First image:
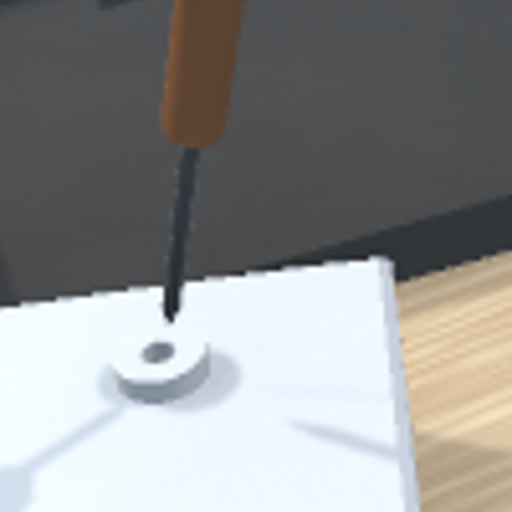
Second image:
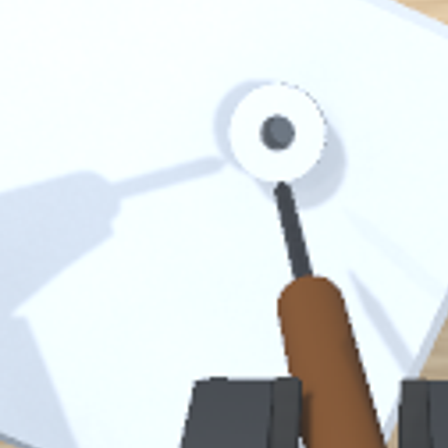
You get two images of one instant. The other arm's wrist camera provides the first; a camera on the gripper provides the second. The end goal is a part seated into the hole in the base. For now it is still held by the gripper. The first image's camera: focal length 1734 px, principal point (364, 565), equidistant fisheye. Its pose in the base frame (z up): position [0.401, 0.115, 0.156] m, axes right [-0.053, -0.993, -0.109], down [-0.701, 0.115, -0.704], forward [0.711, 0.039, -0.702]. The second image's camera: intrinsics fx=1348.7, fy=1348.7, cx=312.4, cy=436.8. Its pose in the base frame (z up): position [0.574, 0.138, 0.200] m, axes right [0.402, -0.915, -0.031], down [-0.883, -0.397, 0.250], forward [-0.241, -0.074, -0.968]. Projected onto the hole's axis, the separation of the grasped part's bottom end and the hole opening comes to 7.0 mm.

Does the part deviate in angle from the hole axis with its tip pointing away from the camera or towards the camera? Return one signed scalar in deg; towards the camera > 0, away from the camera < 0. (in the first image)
-16

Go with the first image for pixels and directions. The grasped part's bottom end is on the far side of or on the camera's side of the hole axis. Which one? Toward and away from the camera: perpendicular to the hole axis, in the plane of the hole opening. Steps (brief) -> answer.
Tip at (169, 324), hole at (158, 351)
Gap along the axis ≈ 7.0 mm
Pushed straight in, it lands at (180, 372)
Its miss has a component of 24.8 px towards the camera
Scale that way ≈ 5.07 px/mm
Offset = 24.8 / 5.07 = 4.9 mm
So: Camera's side

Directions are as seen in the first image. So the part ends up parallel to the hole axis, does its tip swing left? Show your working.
Tip at (169, 324)
30 mm back along its center line: (192, 136)
If it were straight, that would be at (118, 98)
The difference has a component of 62.1 px right
At about 9.76 px/mm, that's 62.1 / 9.76 = 6.4 mm
Its rear end leans asin(6.4 / 30) = 12° that way, so its tip points left
So: No

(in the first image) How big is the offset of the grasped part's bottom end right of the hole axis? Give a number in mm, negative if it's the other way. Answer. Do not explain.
2.0

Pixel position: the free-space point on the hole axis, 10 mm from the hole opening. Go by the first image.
(142, 284)

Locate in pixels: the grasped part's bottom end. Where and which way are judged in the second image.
(280, 181)

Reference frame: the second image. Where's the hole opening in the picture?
(277, 133)

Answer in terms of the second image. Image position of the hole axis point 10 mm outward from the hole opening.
(272, 136)

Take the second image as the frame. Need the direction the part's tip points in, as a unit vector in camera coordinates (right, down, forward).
[-0.11, -0.54, 0.83]

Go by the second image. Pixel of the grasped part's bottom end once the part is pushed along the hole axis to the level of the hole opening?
(283, 177)
